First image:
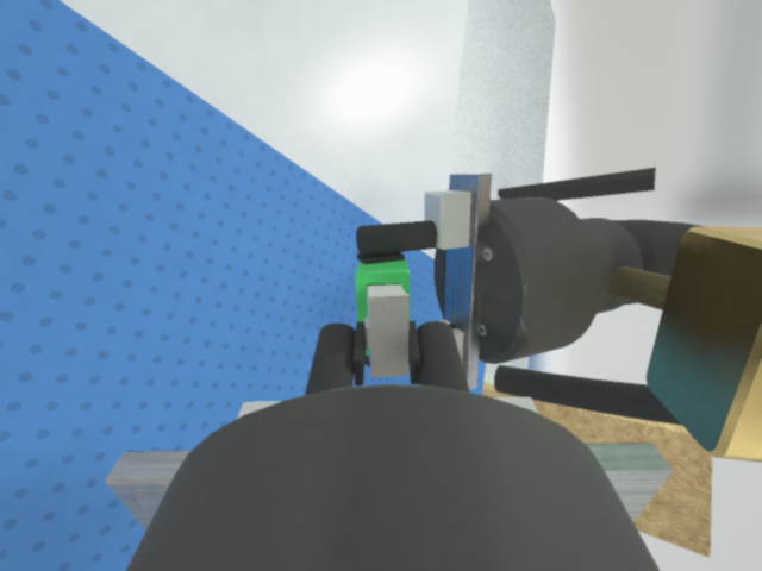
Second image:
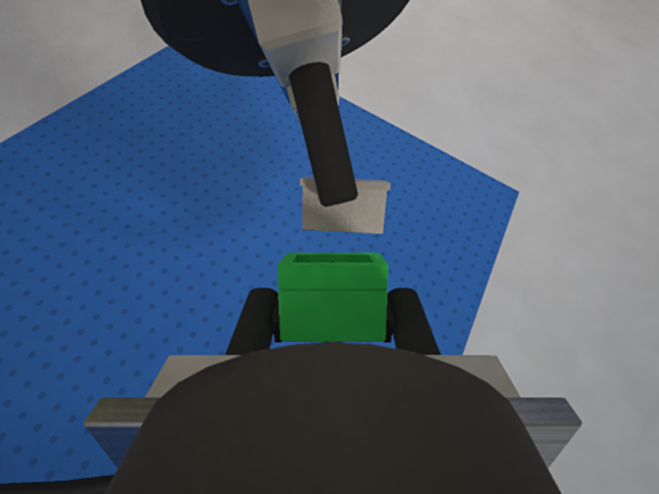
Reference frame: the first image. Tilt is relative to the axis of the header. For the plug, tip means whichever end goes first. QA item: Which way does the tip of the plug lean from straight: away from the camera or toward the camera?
The tip leans 2.8° away from the camera.
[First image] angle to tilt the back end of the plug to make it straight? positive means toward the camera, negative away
-2.8°
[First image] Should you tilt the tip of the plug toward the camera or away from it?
toward
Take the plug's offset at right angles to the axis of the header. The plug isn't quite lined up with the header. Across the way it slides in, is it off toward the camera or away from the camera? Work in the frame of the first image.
toward
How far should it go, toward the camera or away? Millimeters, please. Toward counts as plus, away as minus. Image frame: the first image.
-2.9 mm
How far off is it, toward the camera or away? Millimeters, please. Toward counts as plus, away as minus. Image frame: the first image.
+2.9 mm
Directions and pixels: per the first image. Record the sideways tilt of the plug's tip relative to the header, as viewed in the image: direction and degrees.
Left, 6.0°
